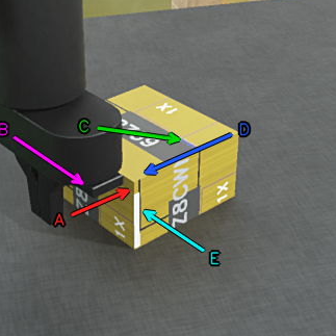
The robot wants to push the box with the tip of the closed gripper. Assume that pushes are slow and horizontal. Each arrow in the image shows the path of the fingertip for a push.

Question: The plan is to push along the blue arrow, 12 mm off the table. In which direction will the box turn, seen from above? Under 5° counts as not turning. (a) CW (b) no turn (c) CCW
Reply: b
